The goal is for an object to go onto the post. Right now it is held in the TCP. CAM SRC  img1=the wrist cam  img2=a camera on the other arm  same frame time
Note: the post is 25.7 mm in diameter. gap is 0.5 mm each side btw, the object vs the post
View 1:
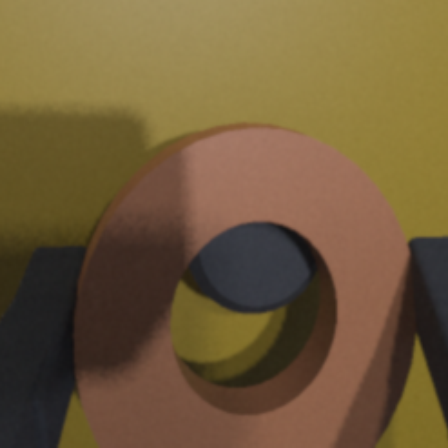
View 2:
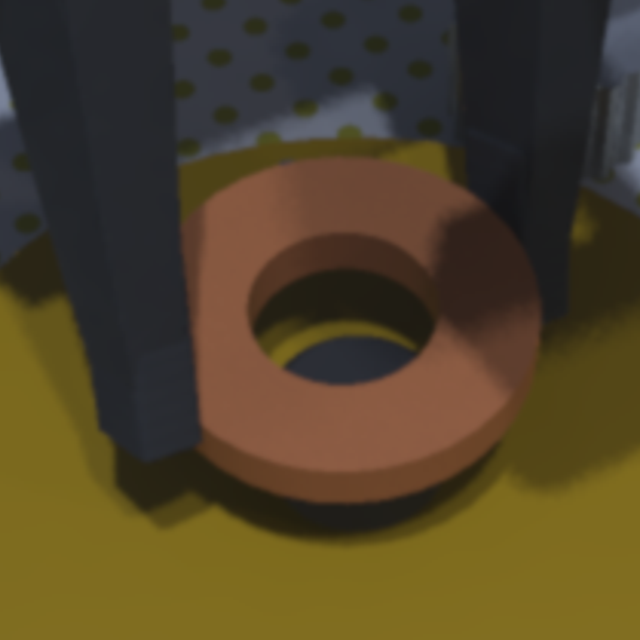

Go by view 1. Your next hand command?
Shift the object 3.1 mm right and 8.5 mm toward the top of the picture. Then guide it straight on.
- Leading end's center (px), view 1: (244, 295)
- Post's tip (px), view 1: (260, 236)
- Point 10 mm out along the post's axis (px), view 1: (277, 257)
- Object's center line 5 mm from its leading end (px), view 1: (252, 308)
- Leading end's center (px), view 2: (344, 342)
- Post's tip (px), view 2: (356, 397)
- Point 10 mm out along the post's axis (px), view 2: (355, 351)
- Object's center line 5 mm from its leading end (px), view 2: (343, 319)
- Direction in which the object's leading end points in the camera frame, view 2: [-0.01, 0.46, 0.89]
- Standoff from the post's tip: 1.2 mm
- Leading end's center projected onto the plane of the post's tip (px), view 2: (344, 347)
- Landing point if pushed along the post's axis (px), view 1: (243, 292)
